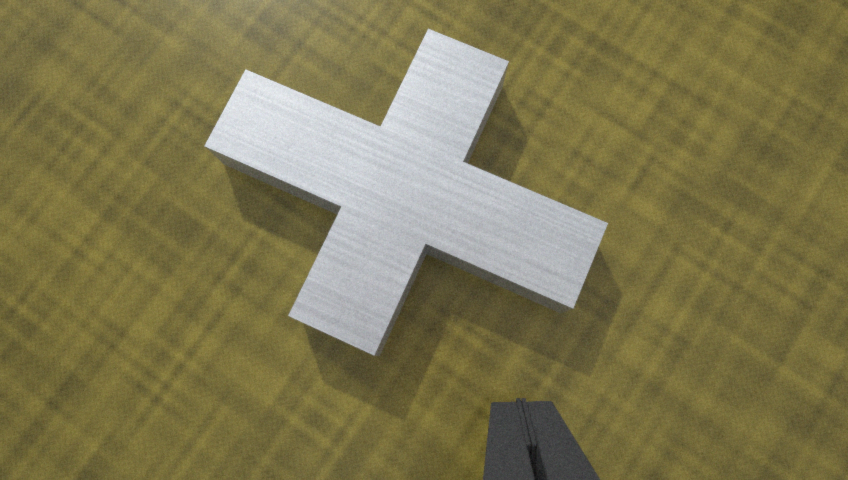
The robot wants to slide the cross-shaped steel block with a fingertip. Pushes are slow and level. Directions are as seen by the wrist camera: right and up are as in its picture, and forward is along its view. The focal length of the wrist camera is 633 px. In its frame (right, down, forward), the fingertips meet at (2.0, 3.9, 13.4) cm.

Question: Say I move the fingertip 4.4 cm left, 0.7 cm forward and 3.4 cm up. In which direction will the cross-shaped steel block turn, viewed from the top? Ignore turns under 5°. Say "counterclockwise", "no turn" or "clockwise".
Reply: clockwise
